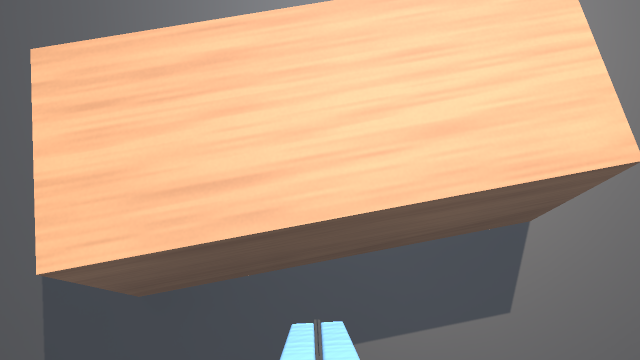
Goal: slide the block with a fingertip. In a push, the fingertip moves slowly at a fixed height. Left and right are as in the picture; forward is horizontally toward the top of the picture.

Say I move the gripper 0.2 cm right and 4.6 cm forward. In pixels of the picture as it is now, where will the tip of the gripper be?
[325, 167]

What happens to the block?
It slides along with almost no turn.
